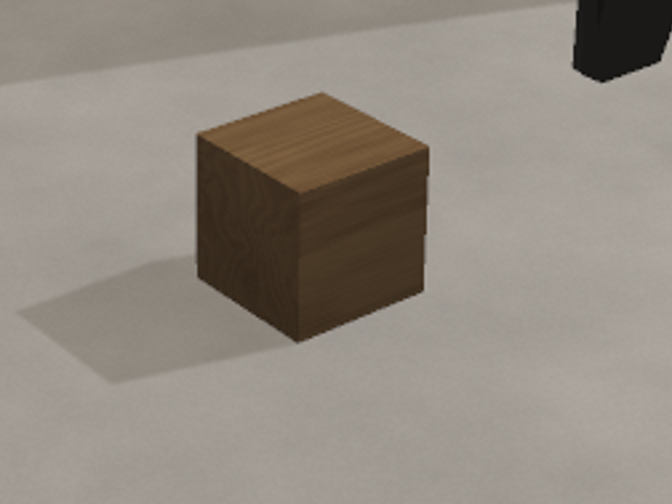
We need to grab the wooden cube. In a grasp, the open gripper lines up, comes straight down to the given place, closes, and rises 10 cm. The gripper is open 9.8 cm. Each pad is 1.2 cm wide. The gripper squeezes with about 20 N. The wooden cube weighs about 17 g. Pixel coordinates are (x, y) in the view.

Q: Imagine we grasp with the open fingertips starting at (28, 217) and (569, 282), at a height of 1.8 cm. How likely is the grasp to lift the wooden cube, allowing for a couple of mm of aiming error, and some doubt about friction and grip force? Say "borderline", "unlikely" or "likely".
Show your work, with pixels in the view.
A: Way in: clear.
The fingers overlap it by 1.2 cm from their tips.
They meet a corner or a slope.
That's too steep for friction to hold.
Answer: unlikely
